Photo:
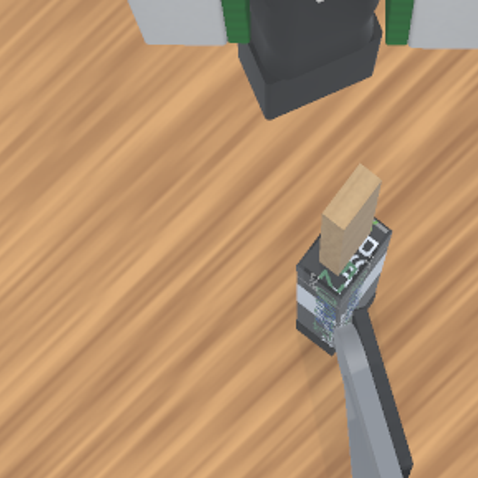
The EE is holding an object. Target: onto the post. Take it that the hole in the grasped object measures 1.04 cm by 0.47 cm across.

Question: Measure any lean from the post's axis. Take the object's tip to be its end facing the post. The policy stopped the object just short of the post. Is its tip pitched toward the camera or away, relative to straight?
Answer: Its tip is pitched away from the camera.
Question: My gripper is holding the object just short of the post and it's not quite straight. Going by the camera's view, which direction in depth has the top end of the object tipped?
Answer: Toward the camera
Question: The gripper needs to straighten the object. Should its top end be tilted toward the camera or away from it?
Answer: away
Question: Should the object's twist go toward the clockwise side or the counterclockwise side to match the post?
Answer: counterclockwise
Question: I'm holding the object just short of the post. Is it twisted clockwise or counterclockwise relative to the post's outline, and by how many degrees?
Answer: Clockwise, 28 degrees.
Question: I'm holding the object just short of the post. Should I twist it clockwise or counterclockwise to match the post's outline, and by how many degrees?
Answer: Counterclockwise, 28 degrees.
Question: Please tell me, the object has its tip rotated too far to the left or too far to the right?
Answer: Too far to the left.
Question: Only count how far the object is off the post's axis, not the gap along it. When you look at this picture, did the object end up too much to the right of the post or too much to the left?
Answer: left
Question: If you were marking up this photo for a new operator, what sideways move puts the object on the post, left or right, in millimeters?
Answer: Right, 7.7 mm
